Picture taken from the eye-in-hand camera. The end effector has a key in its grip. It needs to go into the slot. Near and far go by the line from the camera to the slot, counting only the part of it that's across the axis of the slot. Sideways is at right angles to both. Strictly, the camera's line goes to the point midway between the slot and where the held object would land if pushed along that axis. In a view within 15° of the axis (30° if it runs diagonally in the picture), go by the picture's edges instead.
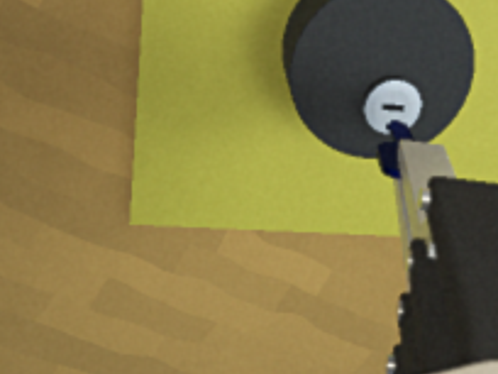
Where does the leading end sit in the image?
(394, 121)
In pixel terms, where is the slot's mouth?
(393, 107)
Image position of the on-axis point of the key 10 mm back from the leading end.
(399, 134)
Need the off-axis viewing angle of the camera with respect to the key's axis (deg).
26
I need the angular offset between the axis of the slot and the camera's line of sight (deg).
27
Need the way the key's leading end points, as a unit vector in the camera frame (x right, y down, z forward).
[-0.10, -0.39, 0.92]
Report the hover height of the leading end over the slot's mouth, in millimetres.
11.4
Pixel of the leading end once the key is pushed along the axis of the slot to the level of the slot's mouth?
(386, 108)
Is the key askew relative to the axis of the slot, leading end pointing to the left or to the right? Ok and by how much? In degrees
4 degrees right
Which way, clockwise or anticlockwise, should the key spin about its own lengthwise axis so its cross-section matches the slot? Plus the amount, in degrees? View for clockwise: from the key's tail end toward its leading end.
Can't tell exactly from this view: probably between 18 degrees clockwise and 13 degrees anticlockwise. A closer look or another angle would help.
